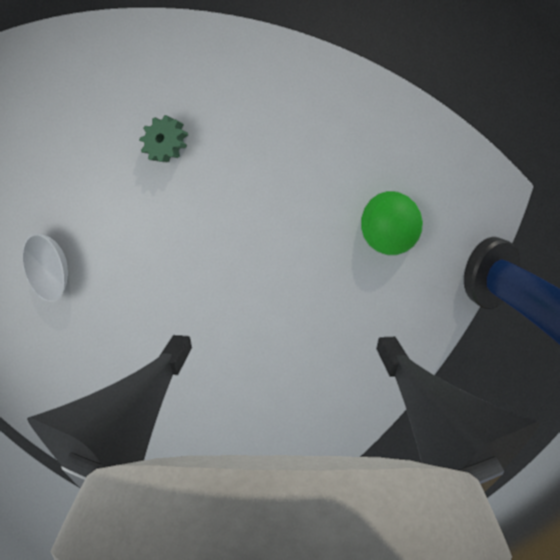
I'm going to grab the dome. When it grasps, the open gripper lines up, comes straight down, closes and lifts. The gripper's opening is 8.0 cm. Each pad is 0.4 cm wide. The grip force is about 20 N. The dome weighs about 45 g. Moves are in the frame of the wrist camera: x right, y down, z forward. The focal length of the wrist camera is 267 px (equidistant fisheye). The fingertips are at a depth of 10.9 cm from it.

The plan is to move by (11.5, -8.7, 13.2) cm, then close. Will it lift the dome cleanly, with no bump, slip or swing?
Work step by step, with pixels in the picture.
Open fingertips: (360, 217) and (432, 222)
Their height above the table: 0.9 cm
Way in: clear.
The fingers overlap it by 2.4 cm from their tips.
Width at the pads: 6.2 cm
Once gripped, the pads press on it about 20° from head-on.
Weight: about 45 g
Center of mass: (395, 225), 0.5 cm horizontally from the middle of where it's gripped
The pads can hold that.
Answer: Yes.

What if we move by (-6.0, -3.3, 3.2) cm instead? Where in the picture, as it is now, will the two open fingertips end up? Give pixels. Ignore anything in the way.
(117, 269) and (244, 268)

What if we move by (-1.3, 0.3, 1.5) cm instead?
(177, 338) and (340, 342)
